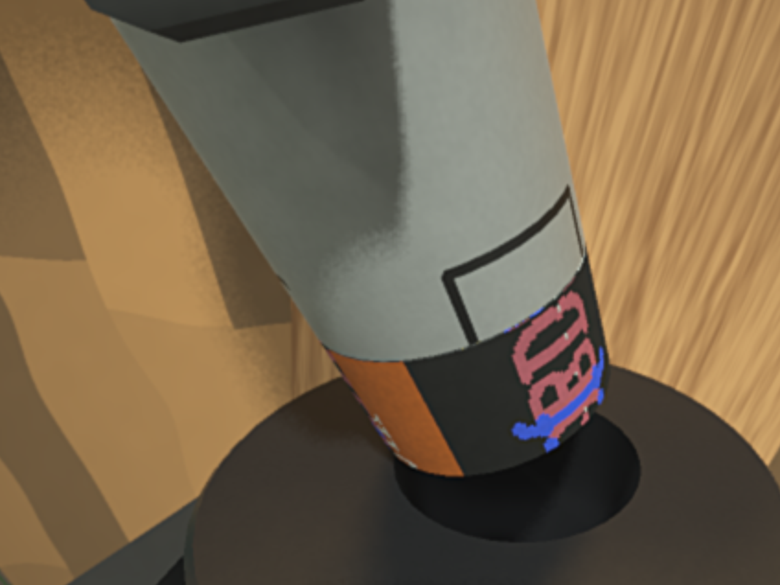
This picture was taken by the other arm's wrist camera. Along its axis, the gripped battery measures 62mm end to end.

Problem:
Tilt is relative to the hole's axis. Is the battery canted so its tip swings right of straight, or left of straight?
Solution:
Right
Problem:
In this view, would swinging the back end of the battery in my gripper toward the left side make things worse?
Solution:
Yes
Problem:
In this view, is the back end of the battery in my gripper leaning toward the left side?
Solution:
Yes
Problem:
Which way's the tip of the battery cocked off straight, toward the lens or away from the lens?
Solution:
Away
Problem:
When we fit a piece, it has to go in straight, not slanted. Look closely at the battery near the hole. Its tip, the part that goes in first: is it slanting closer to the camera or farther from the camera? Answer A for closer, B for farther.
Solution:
B
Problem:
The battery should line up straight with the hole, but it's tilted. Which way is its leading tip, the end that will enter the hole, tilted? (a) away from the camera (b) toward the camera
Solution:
a
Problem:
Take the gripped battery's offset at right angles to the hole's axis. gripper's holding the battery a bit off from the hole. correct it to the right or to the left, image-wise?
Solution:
to the right
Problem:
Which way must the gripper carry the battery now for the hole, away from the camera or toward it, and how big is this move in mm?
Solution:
Toward the camera, 4.4 mm.
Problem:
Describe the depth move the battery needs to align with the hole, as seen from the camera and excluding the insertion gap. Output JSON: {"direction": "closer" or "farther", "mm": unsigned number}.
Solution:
{"direction": "closer", "mm": 4.4}
